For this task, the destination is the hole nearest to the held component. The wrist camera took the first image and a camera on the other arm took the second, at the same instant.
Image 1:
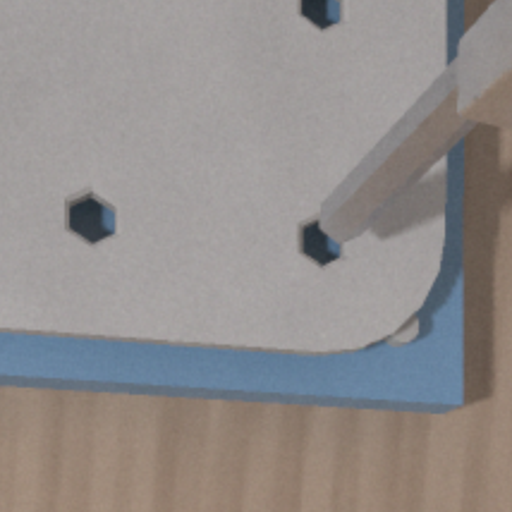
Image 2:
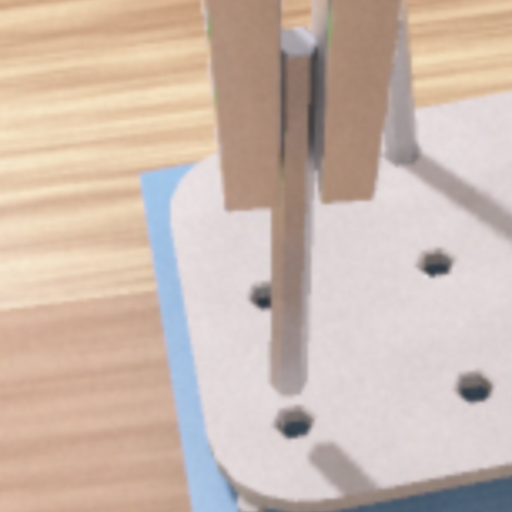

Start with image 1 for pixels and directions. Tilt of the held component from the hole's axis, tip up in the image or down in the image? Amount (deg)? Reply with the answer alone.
down, 5°
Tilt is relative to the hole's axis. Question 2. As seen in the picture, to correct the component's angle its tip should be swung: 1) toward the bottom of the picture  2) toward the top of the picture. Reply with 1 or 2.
2
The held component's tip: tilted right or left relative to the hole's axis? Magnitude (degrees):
left, 7°
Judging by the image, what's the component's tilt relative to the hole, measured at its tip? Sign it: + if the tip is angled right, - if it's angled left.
-7°
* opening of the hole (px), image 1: [323, 240]
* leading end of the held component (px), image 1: [338, 221]
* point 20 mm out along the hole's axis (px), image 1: [353, 203]
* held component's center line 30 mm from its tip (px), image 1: [421, 138]
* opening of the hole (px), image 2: [294, 422]
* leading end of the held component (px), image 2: [288, 383]
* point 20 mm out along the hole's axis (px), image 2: [282, 348]
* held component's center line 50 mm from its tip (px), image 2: [292, 201]
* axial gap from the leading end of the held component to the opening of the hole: 10.6 mm
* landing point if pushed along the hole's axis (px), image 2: [294, 422]
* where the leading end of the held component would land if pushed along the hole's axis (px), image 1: [323, 240]
